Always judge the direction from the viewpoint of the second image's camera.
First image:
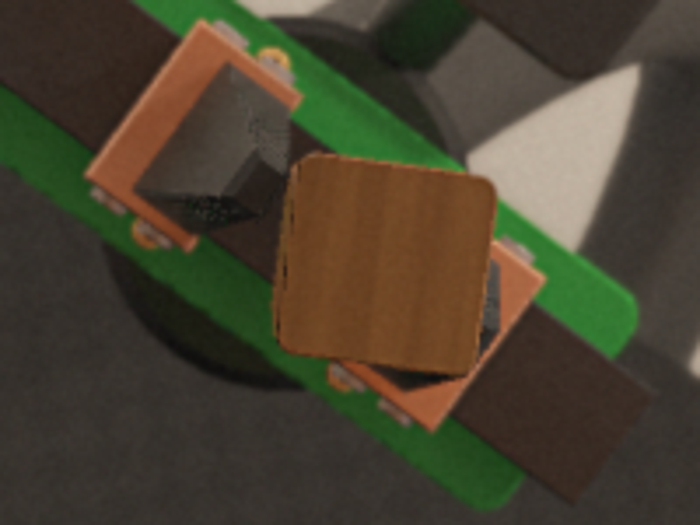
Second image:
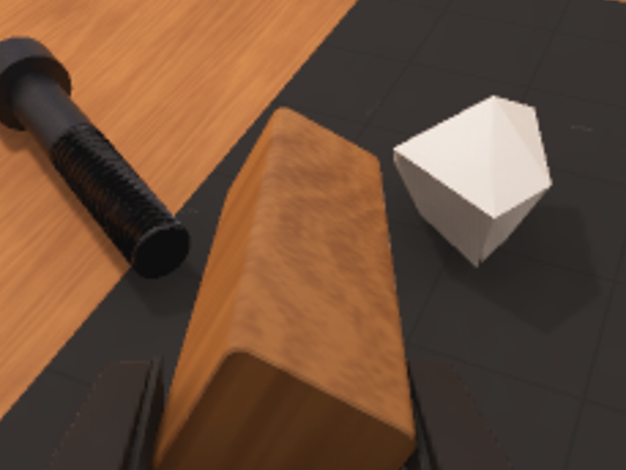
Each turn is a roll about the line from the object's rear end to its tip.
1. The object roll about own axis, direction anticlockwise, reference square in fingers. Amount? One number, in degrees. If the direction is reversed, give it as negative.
-29
